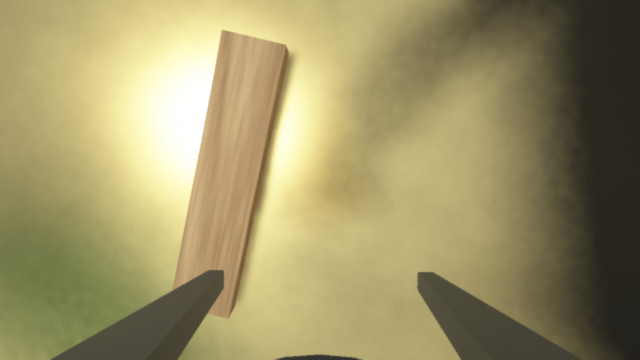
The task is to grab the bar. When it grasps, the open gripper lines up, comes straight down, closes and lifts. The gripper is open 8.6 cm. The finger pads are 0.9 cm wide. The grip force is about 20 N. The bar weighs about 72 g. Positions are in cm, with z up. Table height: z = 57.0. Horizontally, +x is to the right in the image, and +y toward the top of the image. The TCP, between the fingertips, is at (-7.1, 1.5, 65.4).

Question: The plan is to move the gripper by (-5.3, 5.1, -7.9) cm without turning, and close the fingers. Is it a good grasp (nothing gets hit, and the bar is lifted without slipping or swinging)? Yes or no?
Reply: Yes

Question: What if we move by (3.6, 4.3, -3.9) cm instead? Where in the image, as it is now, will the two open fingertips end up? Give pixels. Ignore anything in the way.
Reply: (308, 175) and (465, 176)

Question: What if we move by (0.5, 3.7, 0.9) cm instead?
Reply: (225, 200) and (438, 202)
